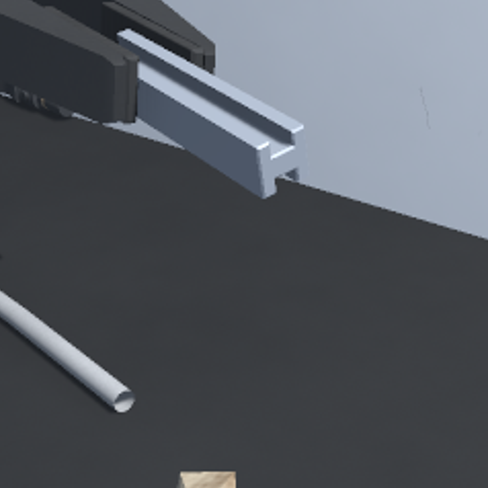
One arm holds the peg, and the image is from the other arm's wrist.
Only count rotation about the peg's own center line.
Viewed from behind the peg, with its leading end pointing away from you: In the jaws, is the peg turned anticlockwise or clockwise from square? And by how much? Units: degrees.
15.3° clockwise
